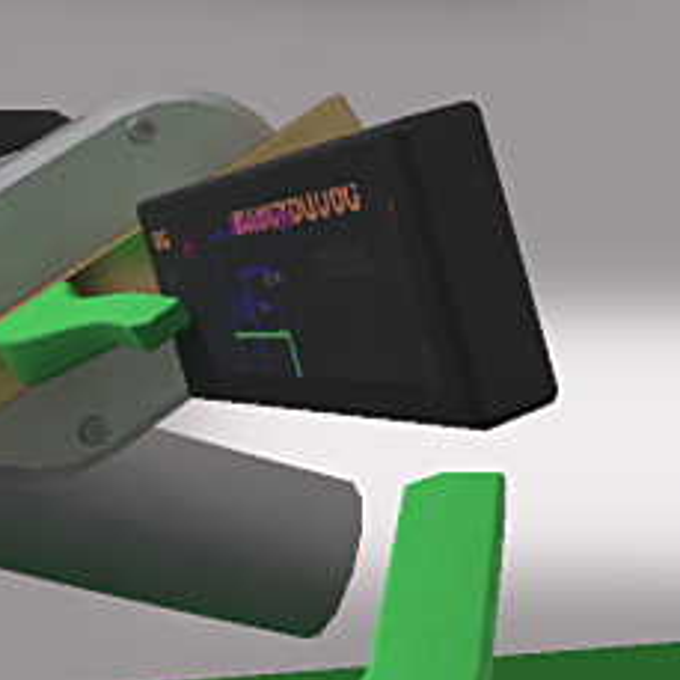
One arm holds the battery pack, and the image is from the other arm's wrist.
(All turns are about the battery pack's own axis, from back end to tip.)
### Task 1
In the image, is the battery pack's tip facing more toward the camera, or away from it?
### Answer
toward

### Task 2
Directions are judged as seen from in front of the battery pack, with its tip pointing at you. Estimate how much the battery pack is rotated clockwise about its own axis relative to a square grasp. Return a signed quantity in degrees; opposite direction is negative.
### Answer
18

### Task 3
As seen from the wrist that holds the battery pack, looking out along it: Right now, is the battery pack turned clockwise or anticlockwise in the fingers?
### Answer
anticlockwise

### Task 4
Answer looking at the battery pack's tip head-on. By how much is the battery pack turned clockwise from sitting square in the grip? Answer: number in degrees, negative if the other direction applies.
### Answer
18

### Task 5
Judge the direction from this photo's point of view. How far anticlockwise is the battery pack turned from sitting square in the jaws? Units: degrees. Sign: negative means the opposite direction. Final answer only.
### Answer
-18
